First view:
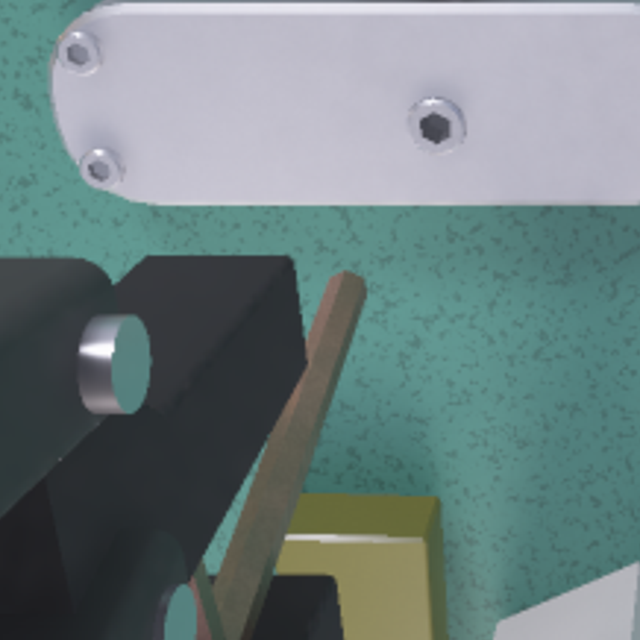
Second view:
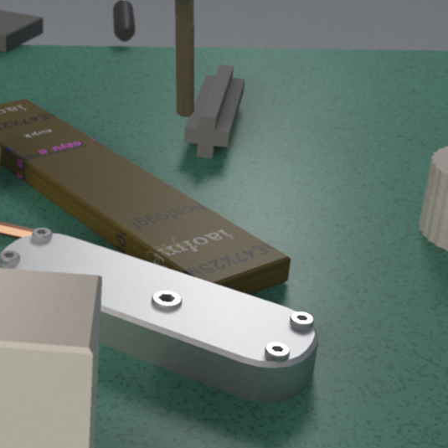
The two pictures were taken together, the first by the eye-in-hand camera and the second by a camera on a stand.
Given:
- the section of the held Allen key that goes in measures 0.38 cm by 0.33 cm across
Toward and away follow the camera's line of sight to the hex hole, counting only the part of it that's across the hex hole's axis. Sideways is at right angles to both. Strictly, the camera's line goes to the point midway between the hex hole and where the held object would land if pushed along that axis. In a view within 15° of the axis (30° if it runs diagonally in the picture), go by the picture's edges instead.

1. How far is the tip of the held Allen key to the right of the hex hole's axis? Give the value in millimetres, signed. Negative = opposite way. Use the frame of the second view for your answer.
+0.9

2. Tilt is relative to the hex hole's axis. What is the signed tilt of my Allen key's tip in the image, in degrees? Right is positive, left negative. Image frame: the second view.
4°

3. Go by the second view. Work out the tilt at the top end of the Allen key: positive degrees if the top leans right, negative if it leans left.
-4°

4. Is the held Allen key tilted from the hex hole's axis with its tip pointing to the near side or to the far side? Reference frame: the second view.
far side

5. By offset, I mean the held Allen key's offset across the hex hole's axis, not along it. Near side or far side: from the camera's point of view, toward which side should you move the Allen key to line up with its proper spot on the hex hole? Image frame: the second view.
Near side

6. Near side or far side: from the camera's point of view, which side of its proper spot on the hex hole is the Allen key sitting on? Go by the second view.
Far side
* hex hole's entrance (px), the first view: [435, 128]
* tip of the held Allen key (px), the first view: [349, 284]
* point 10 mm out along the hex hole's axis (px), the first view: [419, 157]
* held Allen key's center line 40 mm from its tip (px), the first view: [231, 614]
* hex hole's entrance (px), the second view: [166, 297]
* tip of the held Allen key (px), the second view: [185, 113]
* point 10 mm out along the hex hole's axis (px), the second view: [169, 260]
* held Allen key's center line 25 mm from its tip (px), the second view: [184, 6]
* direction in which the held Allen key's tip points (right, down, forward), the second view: [0.08, 0.83, 0.55]
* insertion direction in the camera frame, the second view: [-0.02, 0.91, 0.42]
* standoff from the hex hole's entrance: 45.8 mm
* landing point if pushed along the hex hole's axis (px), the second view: [170, 296]
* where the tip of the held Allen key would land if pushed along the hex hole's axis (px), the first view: [439, 120]

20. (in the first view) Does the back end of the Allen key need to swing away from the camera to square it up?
No

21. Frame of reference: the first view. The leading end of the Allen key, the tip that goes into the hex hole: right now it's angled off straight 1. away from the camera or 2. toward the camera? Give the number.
2
